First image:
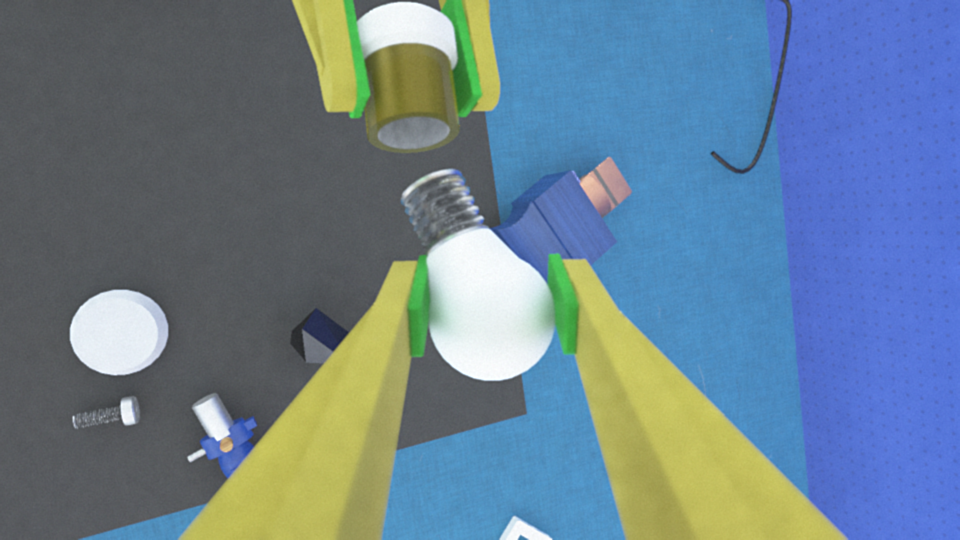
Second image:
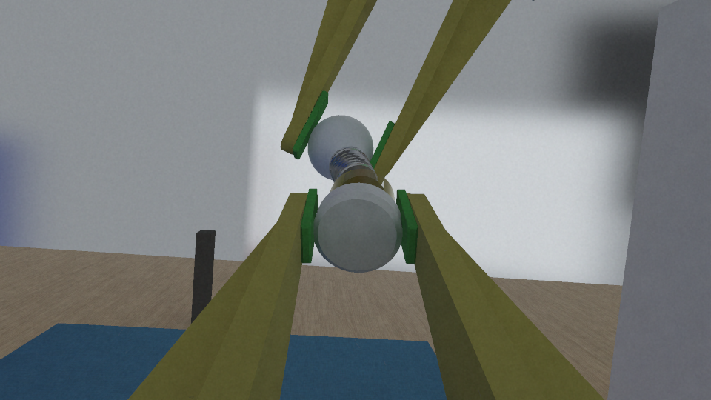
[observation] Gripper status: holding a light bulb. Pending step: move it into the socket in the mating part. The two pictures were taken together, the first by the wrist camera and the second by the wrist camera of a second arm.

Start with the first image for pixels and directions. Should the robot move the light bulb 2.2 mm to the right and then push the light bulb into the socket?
Not yet. That move goes the wrong way. Swing the light bulb's tail end 17 degrees to the left, pivoting on its leading end. Shift the light bulb 2.2 mm to the left. Then slide it straight in.
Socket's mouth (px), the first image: x=413, y=133
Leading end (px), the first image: x=430, y=186
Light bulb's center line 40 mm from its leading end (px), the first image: x=515, y=365
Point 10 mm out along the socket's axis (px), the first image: x=419, y=178
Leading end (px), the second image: x=357, y=183
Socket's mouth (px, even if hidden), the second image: x=361, y=200
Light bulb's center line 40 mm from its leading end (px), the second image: x=335, y=138
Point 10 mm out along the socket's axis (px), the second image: x=363, y=188
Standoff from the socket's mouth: 11.9 mm
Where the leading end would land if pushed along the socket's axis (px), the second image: x=355, y=196
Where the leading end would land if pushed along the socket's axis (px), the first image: x=424, y=132
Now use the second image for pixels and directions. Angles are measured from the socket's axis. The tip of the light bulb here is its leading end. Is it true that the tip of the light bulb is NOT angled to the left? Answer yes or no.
yes
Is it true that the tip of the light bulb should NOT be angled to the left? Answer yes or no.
no
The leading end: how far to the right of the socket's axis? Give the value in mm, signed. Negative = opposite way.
-2.1
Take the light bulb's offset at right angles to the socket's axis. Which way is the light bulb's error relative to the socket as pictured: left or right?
Left
